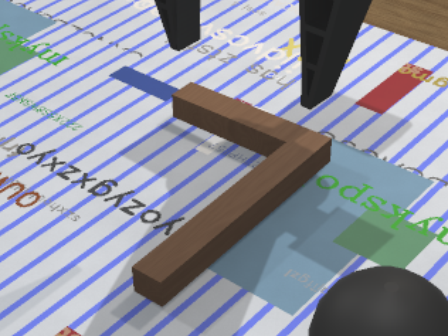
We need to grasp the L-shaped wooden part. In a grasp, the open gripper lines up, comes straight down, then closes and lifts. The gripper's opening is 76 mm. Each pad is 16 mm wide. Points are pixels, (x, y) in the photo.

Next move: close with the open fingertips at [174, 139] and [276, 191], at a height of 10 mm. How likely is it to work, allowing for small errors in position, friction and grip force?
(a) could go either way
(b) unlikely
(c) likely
a
